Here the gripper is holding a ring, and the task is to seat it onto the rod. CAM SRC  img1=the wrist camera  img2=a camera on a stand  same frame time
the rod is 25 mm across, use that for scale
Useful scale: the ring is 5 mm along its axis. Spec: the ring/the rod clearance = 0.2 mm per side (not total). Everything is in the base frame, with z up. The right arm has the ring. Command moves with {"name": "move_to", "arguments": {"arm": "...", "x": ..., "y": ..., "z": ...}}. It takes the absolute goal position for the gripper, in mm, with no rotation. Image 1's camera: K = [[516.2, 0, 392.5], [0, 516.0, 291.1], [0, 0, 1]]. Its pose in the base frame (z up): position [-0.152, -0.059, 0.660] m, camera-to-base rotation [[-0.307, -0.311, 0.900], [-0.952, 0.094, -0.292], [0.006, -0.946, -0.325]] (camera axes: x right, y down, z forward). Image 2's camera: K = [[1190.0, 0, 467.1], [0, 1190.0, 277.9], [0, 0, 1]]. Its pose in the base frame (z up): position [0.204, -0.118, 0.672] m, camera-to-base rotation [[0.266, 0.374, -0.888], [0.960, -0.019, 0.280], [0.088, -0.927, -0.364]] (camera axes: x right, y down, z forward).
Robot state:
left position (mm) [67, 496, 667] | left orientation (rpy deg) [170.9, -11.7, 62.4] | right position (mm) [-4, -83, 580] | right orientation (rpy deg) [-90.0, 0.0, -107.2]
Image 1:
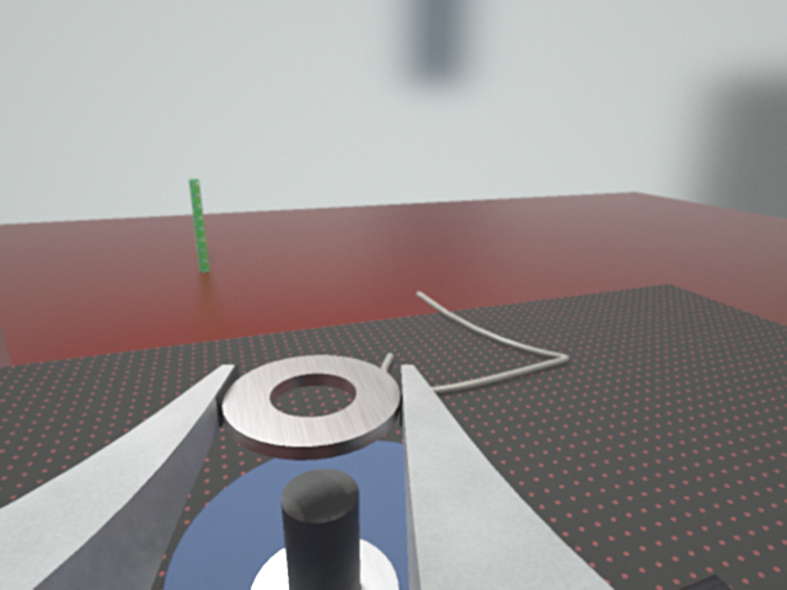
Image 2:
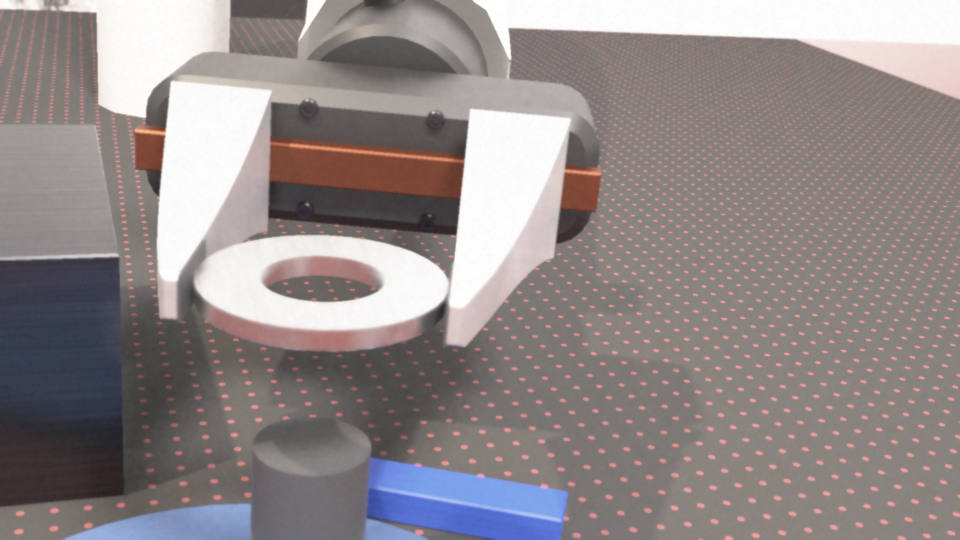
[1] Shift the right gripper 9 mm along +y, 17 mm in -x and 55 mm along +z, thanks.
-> {"name": "move_to", "arguments": {"arm": "right", "x": -21, "y": -74, "z": 635}}
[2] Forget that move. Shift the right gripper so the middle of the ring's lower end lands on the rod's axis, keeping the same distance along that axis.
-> {"name": "move_to", "arguments": {"arm": "right", "x": -2, "y": -84, "z": 580}}
